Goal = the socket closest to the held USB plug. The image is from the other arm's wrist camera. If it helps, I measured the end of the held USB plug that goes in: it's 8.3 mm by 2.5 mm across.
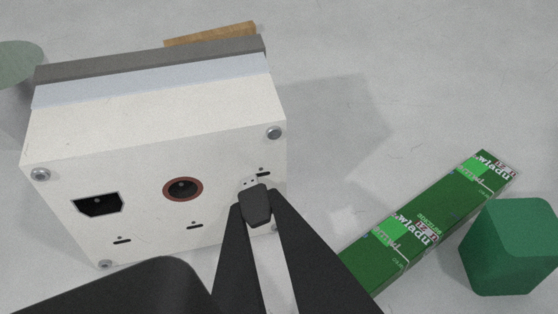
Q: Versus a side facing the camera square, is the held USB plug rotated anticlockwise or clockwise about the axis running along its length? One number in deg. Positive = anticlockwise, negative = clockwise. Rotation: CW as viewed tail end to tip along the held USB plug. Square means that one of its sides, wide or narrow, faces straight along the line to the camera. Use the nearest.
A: 12
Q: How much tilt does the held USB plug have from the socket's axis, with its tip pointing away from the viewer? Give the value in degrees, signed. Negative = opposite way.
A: -1
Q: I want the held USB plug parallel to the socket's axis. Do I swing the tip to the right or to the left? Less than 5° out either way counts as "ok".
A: ok
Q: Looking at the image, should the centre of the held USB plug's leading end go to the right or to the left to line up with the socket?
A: right
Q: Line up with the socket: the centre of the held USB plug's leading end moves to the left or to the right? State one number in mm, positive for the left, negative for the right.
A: -6
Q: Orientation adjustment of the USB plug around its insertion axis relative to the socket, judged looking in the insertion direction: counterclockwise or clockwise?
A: clockwise
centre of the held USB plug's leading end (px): [248, 177]
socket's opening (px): [261, 174]
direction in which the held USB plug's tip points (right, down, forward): [-0.26, -0.74, 0.62]
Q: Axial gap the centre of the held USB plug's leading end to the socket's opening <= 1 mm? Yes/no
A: yes
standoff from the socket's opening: 0 mm
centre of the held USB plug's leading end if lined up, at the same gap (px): [261, 174]
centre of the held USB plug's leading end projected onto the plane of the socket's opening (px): [248, 177]
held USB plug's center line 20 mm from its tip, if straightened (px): [256, 213]
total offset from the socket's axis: 6 mm
